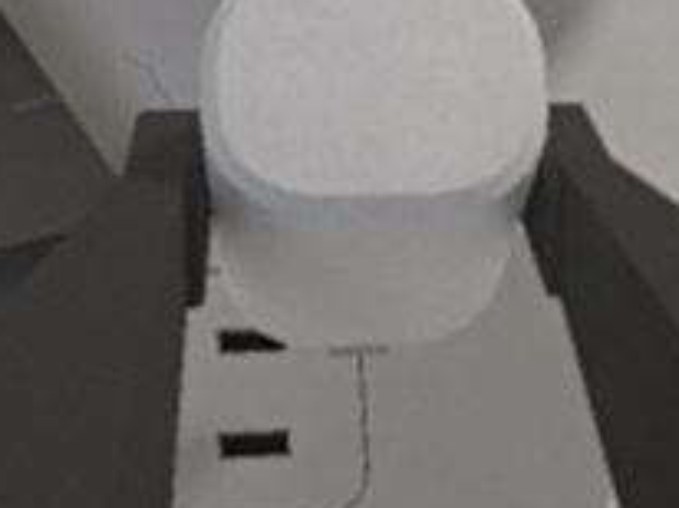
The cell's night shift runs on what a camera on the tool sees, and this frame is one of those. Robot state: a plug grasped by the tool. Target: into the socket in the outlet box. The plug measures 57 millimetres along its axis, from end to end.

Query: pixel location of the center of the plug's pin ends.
[355, 292]

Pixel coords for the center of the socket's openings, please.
[253, 391]

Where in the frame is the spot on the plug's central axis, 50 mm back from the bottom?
[372, 110]

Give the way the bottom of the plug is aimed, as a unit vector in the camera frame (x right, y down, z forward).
[-0.08, 0.42, 0.91]

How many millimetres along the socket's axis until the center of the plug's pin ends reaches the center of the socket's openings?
17.1 mm

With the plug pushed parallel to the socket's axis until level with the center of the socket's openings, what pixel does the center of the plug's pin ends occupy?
[352, 357]

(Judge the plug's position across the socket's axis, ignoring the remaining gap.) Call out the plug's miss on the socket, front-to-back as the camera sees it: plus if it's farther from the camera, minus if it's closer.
+4.0 mm

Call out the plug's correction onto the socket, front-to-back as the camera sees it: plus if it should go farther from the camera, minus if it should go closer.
-4.0 mm

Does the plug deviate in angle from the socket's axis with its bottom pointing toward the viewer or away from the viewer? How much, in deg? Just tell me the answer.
away, 8°

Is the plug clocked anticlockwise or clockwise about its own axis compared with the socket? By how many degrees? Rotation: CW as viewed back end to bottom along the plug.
clockwise, 1°
